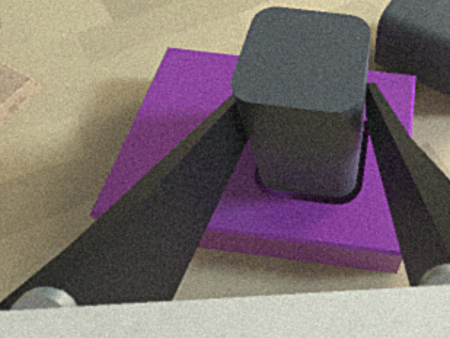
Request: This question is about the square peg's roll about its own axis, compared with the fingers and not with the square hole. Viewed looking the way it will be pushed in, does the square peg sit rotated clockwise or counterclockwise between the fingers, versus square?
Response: clockwise
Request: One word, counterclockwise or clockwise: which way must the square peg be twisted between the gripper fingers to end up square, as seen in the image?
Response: counterclockwise
